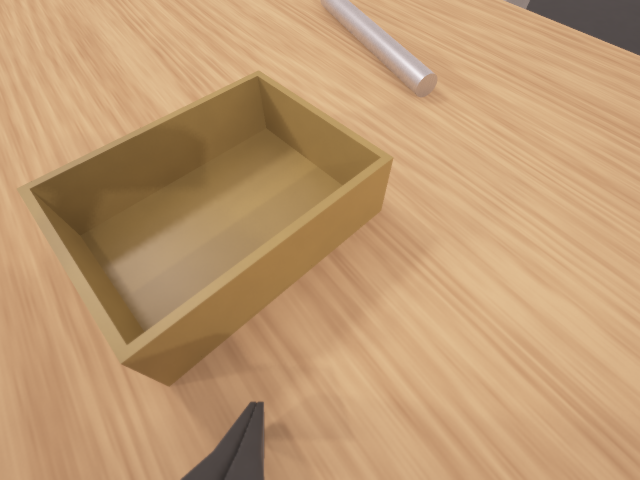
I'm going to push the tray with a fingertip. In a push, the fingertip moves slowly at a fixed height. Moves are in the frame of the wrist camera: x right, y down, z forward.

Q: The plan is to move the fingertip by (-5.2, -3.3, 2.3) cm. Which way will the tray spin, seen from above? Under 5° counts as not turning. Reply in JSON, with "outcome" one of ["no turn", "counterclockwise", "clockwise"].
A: {"outcome": "clockwise"}

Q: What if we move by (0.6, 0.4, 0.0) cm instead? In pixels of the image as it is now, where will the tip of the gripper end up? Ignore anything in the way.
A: (274, 430)
